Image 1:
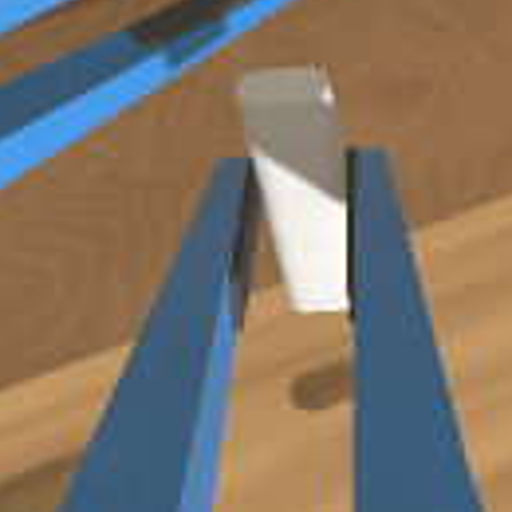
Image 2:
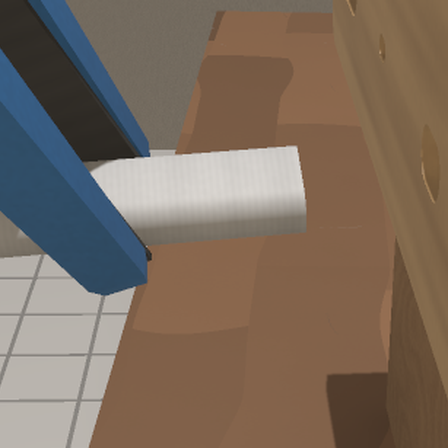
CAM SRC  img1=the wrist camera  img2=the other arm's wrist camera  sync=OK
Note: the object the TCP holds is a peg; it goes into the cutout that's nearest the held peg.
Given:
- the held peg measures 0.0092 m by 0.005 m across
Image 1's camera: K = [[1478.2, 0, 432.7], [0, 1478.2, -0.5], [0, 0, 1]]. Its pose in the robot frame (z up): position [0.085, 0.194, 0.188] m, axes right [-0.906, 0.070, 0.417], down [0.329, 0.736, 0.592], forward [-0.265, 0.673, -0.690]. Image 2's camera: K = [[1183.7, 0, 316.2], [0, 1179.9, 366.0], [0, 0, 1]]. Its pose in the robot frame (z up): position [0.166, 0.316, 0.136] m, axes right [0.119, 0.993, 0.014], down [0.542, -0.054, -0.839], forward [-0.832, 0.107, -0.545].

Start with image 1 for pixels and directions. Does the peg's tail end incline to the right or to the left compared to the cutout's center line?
left
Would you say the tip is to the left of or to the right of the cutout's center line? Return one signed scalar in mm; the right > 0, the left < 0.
1.2
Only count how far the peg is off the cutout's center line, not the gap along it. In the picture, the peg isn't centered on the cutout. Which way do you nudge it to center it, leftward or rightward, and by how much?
Leftward, 1.2 mm
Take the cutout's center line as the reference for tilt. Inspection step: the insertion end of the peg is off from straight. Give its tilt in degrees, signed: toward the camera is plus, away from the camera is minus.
2°
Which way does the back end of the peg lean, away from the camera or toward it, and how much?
Away from the camera, 2 degrees.
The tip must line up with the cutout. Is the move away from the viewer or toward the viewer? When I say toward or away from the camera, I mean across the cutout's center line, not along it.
toward
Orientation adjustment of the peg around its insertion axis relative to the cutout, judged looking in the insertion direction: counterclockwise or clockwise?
counterclockwise
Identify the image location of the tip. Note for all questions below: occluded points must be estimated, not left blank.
[328, 292]
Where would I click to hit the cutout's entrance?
[331, 383]
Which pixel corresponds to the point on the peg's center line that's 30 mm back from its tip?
[285, 100]
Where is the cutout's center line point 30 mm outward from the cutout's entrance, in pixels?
[305, 213]
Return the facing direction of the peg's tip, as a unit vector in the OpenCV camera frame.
[0.10, 0.76, 0.65]
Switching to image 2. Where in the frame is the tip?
[300, 188]
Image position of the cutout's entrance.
[430, 162]
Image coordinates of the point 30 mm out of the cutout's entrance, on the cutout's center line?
[103, 170]
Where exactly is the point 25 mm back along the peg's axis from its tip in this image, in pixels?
[34, 210]
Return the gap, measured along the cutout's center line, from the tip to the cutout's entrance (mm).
11.9 mm
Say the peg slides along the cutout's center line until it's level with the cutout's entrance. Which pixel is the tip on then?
[424, 185]
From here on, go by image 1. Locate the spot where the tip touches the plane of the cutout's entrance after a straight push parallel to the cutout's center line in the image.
[337, 355]
